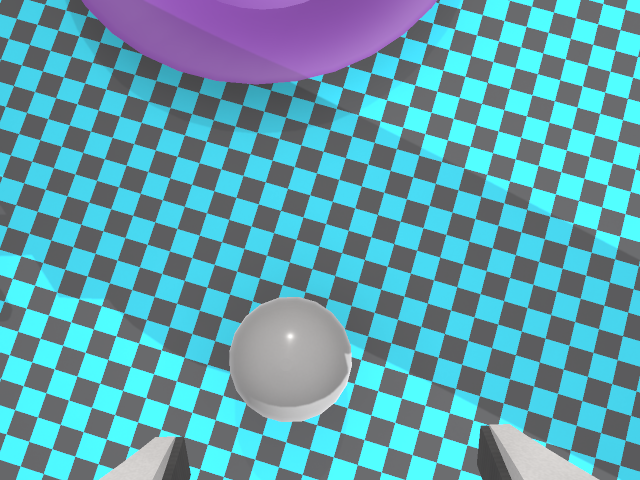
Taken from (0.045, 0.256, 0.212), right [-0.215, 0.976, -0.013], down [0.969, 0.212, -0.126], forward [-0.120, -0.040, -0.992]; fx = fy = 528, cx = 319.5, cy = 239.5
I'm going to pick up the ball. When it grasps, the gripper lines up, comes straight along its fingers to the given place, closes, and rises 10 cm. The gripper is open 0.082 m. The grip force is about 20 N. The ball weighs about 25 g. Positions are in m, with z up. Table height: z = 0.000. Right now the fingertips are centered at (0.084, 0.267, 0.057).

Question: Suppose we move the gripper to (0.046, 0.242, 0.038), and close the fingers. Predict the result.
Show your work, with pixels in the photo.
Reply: Open fingertips: (158, 305) and (408, 295)
Their height above the table: 0.038 m
Way in: clear.
The fingers overlap it by 0.007 m from their tips.
They meet a corner or a slope.
That's too steep for friction to hold.
Answer: It slips out as the fingers close.

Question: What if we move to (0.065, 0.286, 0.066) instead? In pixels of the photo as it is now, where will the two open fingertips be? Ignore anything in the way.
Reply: (264, 410) and (570, 398)

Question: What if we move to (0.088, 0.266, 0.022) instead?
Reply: (209, 437) and (445, 428)

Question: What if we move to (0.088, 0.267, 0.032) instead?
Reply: (204, 448) and (454, 439)
